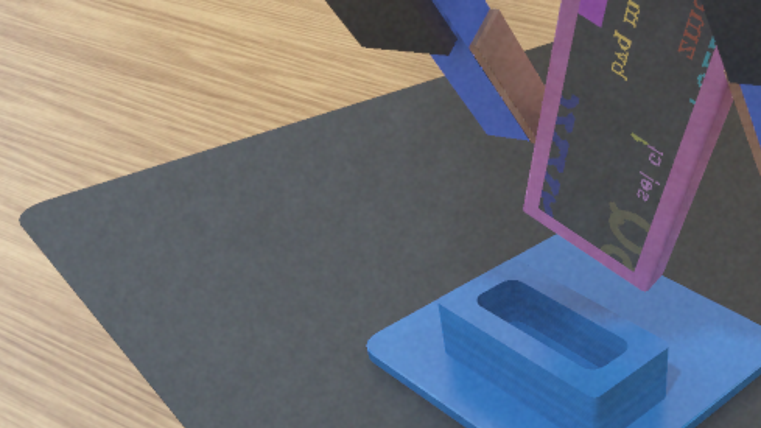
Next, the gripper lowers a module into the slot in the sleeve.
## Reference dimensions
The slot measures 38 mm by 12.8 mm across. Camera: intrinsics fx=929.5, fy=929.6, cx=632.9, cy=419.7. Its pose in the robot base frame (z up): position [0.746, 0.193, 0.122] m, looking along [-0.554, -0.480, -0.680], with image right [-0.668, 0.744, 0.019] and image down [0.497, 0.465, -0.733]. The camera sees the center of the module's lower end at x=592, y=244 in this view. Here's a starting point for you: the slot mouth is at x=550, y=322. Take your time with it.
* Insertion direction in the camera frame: [-0.02, 0.73, 0.68]

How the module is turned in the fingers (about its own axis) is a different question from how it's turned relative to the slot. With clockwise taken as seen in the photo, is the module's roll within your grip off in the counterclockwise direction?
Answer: No

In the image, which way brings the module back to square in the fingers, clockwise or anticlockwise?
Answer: anticlockwise
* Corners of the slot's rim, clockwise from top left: x=470, y=300, x=512, y=276, x=634, y=345, x=593, y=373
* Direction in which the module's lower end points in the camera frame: [-0.22, 0.49, 0.85]
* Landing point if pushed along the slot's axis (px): x=592, y=289

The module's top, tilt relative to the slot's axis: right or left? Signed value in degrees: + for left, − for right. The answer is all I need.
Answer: -11

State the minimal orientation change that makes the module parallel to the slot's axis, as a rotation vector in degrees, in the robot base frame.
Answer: [20, -5, 0]
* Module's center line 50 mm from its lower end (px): x=645, y=59

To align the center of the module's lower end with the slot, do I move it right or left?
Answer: Left

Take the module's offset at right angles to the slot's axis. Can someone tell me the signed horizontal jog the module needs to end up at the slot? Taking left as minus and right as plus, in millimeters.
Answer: -9.7 mm

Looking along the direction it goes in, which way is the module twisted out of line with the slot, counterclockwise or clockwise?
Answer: It's twisted 11° counterclockwise out of line.

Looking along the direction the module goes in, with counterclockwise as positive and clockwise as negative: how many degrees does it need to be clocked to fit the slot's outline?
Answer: -11°

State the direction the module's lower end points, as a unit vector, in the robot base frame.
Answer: [-0.08, -0.35, -0.93]
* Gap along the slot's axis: 11.9 mm

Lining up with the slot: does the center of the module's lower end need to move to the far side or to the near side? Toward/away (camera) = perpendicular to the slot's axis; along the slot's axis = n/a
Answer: Near side

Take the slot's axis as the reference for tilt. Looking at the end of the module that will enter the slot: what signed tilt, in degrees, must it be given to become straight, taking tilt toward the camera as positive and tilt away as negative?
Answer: 18°

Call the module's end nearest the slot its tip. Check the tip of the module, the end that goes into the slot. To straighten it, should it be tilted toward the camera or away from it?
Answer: Toward the camera

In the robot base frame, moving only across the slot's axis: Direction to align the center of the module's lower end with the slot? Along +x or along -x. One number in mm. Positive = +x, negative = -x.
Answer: +15.4
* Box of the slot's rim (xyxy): [470, 276, 634, 373]
